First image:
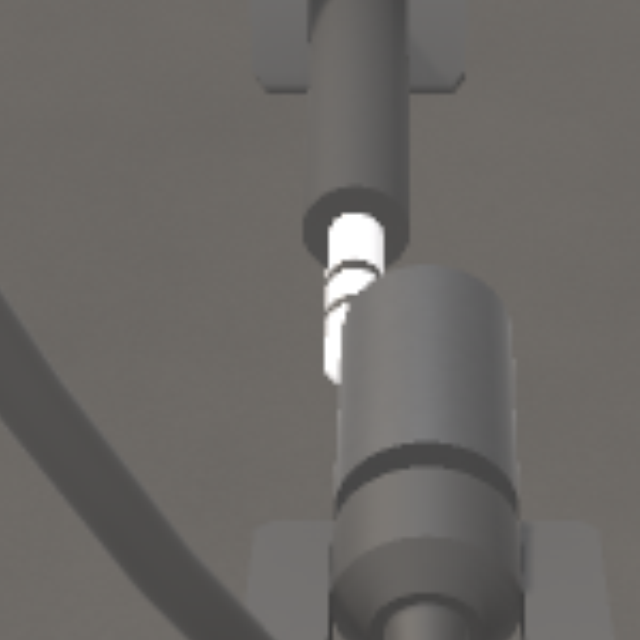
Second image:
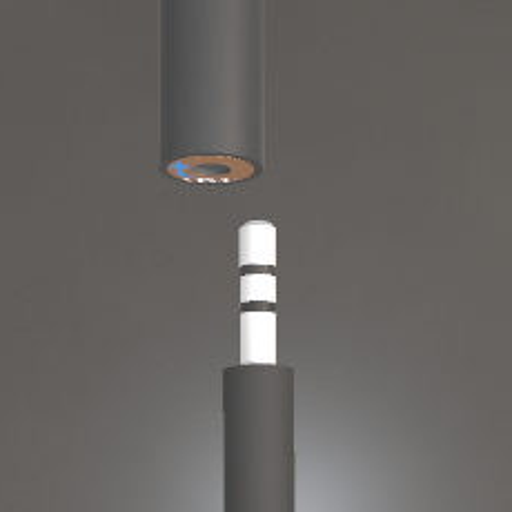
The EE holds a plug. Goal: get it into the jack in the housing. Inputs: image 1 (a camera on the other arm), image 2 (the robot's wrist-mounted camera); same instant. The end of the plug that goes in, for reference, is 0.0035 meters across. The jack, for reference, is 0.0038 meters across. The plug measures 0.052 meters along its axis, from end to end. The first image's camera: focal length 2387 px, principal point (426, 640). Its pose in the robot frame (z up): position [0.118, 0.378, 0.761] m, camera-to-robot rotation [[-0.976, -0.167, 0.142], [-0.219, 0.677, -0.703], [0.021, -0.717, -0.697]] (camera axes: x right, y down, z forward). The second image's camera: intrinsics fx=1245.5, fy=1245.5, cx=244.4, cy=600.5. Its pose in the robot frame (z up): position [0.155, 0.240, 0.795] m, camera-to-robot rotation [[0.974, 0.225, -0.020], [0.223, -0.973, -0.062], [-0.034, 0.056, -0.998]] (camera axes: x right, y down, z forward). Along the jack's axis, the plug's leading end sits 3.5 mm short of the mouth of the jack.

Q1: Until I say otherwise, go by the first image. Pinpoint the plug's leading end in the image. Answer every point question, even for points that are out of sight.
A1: (353, 370)
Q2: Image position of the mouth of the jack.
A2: (426, 334)
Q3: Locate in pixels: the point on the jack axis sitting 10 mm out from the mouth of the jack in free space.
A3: (426, 230)
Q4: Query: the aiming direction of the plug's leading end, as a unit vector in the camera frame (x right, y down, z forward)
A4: [0.01, 0.71, -0.70]
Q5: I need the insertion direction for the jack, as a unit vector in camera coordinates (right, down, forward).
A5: [0.00, 0.71, -0.70]
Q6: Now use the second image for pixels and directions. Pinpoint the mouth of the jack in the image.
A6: (210, 169)
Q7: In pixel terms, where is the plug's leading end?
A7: (257, 223)
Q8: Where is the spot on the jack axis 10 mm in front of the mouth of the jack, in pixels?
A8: (210, 279)
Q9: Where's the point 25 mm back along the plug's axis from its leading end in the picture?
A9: (259, 483)
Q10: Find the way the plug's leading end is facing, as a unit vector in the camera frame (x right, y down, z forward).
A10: [-0.01, -1.00, -0.04]
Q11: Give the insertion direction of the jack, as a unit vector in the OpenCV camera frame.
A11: [0.00, -1.00, -0.04]
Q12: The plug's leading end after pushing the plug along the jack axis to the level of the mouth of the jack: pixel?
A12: (257, 187)
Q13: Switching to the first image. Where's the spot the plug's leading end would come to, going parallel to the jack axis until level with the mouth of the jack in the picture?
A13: (352, 408)
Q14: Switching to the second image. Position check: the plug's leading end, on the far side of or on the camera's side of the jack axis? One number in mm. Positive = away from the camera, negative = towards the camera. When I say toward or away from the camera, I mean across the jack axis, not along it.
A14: 5.4
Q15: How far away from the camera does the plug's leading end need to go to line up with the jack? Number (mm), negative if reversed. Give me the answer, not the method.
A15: -5.4
